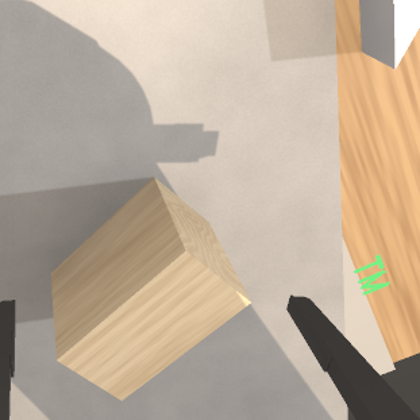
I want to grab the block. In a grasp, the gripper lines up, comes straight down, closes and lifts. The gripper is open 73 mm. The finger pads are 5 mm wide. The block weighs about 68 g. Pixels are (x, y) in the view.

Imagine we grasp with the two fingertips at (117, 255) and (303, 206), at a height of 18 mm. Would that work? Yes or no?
No
